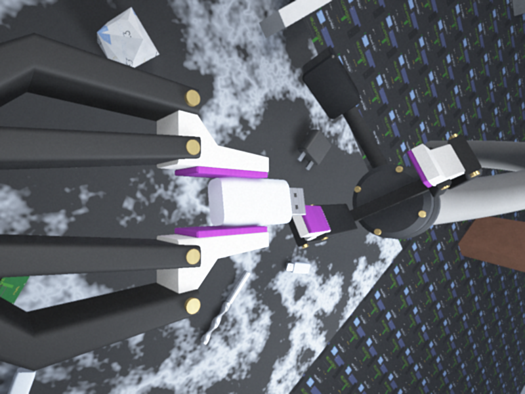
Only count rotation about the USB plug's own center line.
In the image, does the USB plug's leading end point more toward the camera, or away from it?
away
